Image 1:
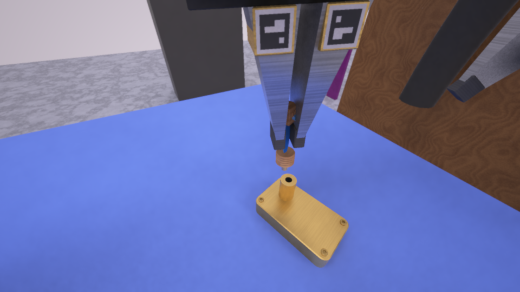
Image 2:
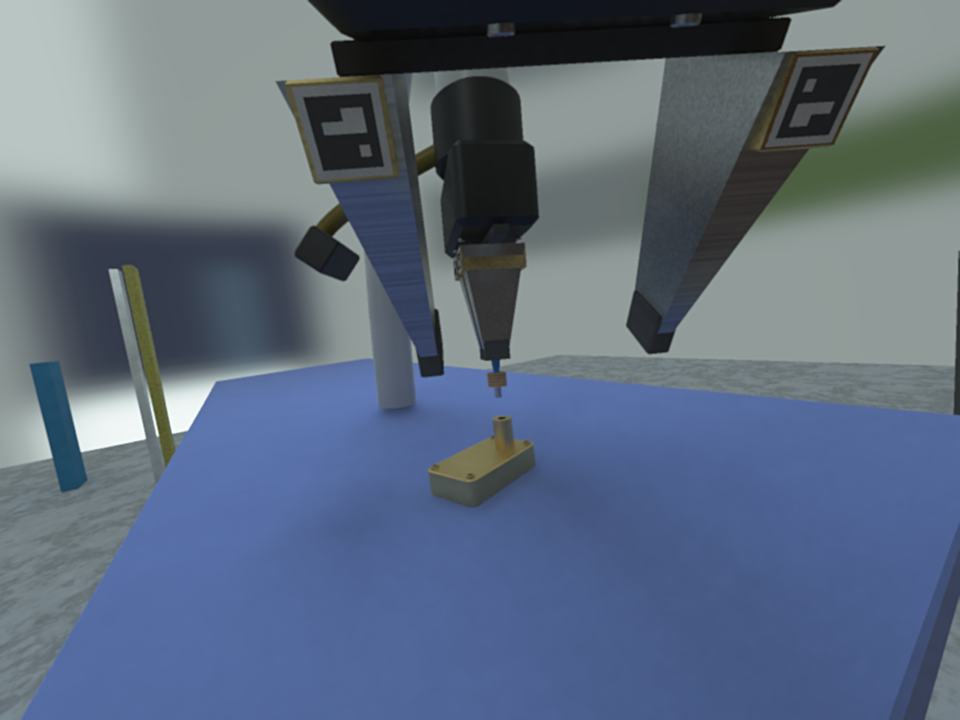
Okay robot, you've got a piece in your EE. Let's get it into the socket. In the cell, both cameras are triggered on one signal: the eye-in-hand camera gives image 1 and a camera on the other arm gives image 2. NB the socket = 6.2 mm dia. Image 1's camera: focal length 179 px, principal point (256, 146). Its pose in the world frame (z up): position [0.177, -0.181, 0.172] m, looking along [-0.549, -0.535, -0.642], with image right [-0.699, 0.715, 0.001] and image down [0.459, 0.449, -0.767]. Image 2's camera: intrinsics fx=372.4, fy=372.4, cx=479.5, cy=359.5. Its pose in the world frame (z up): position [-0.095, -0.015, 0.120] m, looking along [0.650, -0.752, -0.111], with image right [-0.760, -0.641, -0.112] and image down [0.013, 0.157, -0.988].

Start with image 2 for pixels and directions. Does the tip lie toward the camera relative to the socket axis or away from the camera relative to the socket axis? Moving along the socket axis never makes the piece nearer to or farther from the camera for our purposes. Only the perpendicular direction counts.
Away
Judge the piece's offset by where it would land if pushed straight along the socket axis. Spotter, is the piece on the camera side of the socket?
No
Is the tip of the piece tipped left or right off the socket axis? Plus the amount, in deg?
1.7 degrees left
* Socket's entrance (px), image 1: (288, 179)
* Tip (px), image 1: (284, 168)
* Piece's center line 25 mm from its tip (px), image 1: (285, 145)
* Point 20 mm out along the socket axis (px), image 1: (291, 164)
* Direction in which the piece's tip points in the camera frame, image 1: [0.05, 0.79, 0.61]
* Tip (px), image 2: (498, 397)
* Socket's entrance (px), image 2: (501, 418)
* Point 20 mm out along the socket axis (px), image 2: (499, 392)
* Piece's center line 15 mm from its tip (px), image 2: (496, 378)
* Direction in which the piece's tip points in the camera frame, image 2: [0.08, 0.99, 0.06]
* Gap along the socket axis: 15.4 mm
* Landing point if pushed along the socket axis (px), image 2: (500, 416)
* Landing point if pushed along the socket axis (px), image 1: (282, 180)
